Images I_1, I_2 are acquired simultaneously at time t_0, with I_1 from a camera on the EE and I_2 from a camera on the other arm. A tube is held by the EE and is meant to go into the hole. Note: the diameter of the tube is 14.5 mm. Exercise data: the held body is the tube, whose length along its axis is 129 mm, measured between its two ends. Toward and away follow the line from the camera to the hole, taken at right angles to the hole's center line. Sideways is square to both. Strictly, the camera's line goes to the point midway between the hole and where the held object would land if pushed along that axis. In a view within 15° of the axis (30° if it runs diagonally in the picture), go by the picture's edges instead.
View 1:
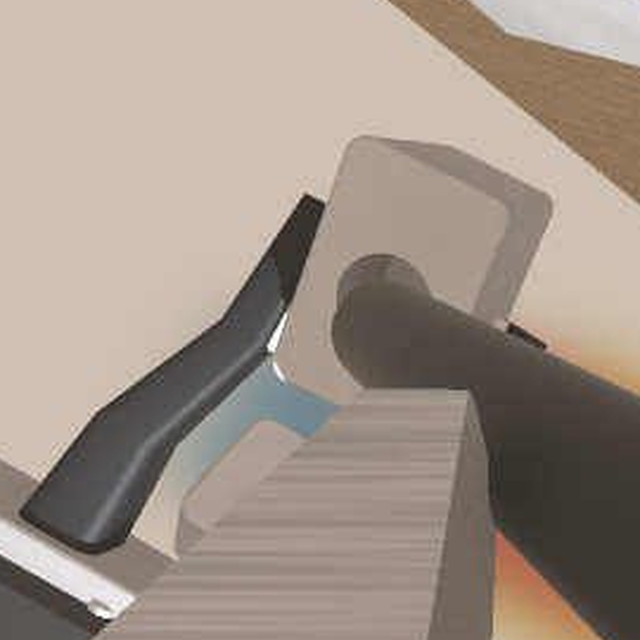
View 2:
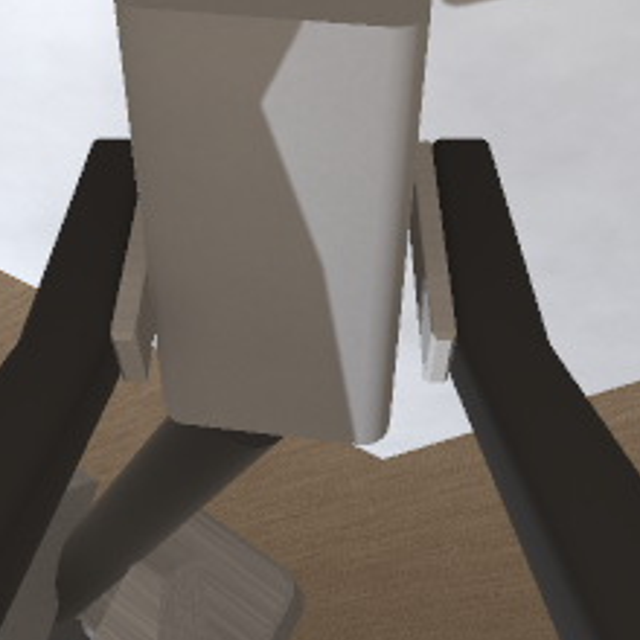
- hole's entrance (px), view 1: (384, 303)
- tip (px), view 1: (386, 334)
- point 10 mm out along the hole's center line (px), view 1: (364, 311)
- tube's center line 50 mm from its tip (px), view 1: (491, 410)
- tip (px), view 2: (252, 394)
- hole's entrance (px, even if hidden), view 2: (293, 307)
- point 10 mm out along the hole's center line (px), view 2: (293, 359)
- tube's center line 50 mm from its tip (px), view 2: (154, 494)
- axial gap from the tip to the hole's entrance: 19.5 mm
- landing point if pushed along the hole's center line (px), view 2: (248, 298)
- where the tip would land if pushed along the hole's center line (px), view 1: (422, 315)
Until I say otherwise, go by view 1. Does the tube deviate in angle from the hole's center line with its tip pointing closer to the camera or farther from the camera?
farther
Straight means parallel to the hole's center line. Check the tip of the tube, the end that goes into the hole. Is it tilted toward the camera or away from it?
Away from it
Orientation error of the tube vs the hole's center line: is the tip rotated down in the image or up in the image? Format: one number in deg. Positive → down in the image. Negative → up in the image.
-11
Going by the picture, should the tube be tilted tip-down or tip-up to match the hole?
tip-down
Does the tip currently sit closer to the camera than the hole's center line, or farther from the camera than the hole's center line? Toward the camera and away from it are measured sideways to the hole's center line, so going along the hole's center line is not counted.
closer
